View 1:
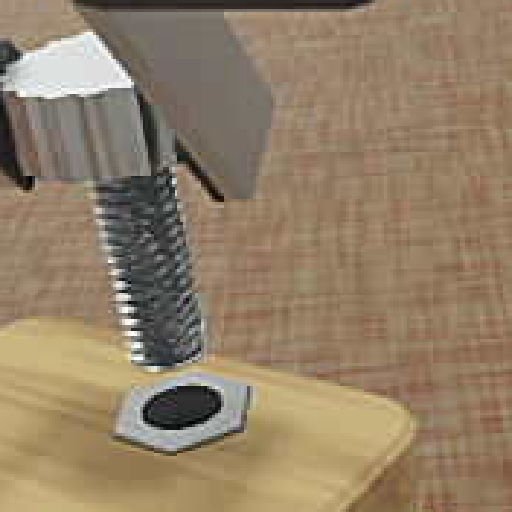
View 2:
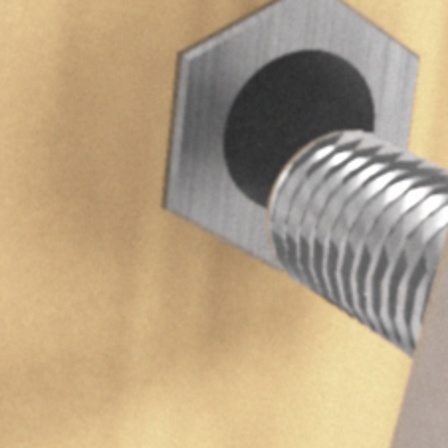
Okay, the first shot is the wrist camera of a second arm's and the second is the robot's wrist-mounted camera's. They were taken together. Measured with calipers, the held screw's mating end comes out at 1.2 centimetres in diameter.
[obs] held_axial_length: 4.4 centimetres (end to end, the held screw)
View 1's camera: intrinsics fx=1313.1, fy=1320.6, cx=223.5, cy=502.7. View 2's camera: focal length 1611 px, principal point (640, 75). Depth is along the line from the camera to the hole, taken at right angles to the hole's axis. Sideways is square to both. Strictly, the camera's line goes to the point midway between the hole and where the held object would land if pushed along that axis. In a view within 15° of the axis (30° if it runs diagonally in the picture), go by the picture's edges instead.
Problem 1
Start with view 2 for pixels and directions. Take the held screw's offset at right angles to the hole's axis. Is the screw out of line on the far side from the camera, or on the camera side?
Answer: On the camera side, 1 mm.

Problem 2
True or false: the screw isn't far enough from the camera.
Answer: True

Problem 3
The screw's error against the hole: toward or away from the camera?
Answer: Toward

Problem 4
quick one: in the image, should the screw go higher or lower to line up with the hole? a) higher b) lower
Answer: a

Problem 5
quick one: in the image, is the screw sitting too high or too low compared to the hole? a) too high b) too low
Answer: b
